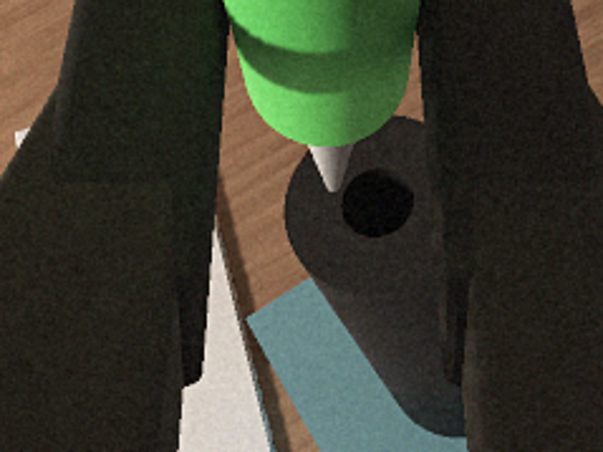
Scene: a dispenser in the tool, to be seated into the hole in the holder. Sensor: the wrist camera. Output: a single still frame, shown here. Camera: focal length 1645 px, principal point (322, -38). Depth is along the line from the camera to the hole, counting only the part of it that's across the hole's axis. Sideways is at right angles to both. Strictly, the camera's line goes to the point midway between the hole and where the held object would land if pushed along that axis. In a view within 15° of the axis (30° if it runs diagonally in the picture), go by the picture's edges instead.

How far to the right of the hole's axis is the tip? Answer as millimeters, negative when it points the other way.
-3.4
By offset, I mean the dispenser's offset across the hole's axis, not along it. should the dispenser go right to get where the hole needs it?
yes
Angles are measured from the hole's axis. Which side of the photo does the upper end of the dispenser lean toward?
The right.
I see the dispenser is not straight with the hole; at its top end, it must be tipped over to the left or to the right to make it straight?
It must be tipped to the left.
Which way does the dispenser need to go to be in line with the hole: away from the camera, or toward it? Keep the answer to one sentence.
It needs to go away from the camera.
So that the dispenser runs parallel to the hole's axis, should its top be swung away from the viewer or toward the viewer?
Away
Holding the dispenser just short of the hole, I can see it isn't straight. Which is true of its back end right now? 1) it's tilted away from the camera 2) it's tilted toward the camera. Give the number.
2
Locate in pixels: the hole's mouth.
(377, 202)
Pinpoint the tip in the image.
(333, 185)
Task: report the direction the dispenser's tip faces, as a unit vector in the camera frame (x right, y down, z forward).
[0.02, 0.30, 0.95]
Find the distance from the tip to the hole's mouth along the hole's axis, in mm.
11.7 mm
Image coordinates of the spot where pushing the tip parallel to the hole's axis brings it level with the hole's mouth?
(356, 225)
